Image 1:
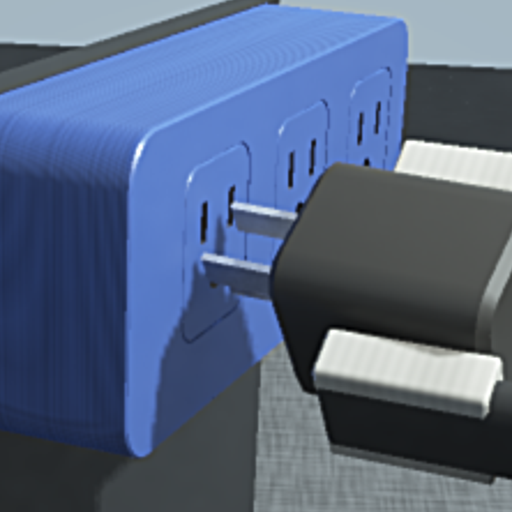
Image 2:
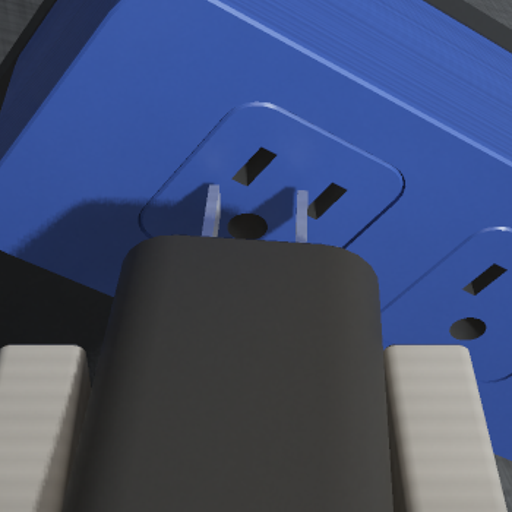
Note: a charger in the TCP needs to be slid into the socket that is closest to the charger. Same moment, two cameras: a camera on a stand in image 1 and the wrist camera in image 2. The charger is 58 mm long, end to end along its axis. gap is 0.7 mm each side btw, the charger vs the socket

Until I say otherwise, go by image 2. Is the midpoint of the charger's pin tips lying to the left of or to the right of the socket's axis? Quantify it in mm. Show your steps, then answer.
Tip at (257, 227), socket at (269, 204)
Gap along the axis ≈ 2.0 mm
Pushed straight in, it lands at (257, 217)
Its miss has a component of 12.6 px to the left
Scale that way ≈ 6.68 px/mm
Offset = 12.6 / 6.68 = 1.9 mm
Answer: left, 1.9 mm

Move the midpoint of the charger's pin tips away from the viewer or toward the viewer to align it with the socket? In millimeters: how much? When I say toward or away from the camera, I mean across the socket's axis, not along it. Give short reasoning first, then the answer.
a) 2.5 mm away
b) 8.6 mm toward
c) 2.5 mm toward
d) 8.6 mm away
Image 2: tip at (257, 227), socket at (269, 204)
Image 1: tip at (226, 260), socket at (216, 241)
Let g be the gap along the axis, d the offset away from image 2's camera, and s the offset to the right in image 2
s ≈ -1.9 mm
In image 2 it looks 3.2 mm out along the axis: 0.73 g + 0.68 d + 0.01 s = 3.2
In image 1 it looks 3.0 mm across the axis (down is positive): 0.59 d - 0.81 s = 3.0
Solving: g = 2.1 mm, d = 2.5 mm
Answer: c

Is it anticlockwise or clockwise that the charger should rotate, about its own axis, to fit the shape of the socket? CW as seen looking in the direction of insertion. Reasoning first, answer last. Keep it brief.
Across its tip, its midline runs from (210, 224) to (305, 230)
Matched to the socket, that would run from (218, 205) to (296, 248)
So it's rolled about 34° anticlockwise
Answer: clockwise

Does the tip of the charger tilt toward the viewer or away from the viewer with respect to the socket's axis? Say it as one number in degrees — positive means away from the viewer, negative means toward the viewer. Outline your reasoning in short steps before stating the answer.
Tip at (257, 227)
30 mm back along its center line: (242, 410)
If it were straight, that would be at (263, 418)
The difference has a component of 7.7 px toward the viewer
At about 4.72 px/mm, that's 7.7 / 4.72 = 1.6 mm
Its back end leans asin(1.6 / 30) = 3° that way, so its tip points away from the viewer
Answer: 3

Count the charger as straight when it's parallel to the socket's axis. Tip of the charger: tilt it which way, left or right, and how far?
5° to the left
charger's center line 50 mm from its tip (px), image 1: (481, 312)
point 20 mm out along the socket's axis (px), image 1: (319, 258)
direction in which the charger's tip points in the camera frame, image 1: [-0.89, -0.22, 0.41]
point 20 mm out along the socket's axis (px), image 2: (274, 320)
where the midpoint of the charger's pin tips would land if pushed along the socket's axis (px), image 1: (216, 258)

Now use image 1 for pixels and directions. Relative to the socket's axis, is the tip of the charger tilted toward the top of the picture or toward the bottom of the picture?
up

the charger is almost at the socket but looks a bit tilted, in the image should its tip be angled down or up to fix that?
its tip should be angled down.
